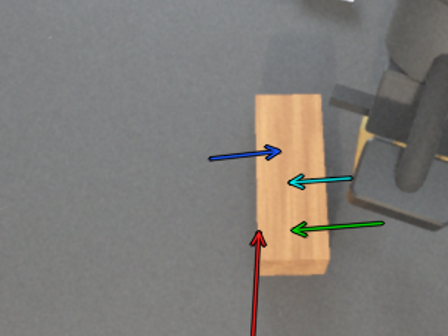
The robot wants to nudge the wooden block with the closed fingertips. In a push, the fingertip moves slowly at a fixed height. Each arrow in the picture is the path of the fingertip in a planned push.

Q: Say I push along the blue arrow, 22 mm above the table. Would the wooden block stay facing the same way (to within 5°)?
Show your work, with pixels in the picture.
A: The push goes from (210, 158) to (278, 151).
In the picture, it goes mostly right.
The center of mass is at (289, 184).
The push's line passes above the center of mass.
Pushing right, above the center of mass, turns it clockwise.
Answer: No
